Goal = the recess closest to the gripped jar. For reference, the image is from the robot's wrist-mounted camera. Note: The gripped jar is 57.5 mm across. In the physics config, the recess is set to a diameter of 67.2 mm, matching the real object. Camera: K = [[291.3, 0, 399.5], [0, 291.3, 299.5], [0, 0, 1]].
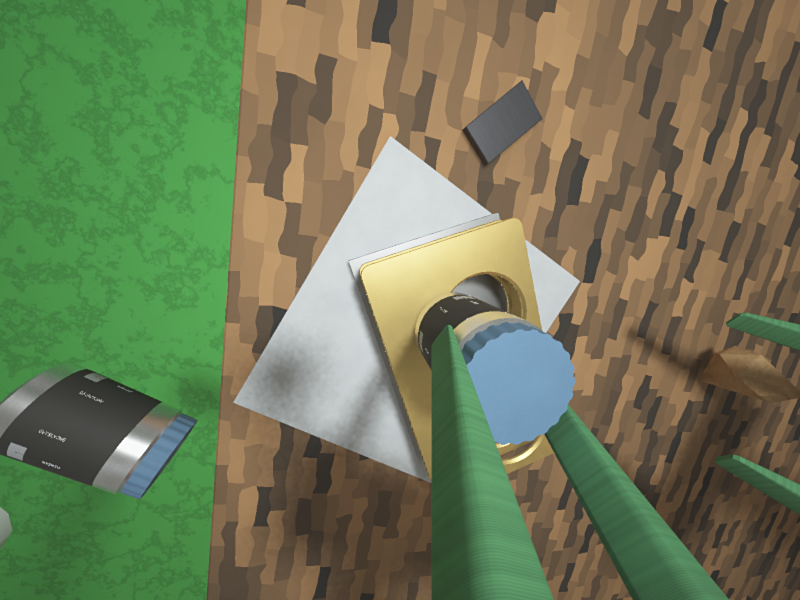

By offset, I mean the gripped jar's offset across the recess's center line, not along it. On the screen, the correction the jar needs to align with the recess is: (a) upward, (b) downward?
(a) upward

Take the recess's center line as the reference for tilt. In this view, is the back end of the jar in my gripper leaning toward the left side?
Yes

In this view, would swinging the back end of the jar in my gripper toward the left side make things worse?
Yes

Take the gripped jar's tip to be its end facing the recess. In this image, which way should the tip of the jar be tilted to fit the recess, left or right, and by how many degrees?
Left, 3 degrees

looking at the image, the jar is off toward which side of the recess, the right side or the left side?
the left side
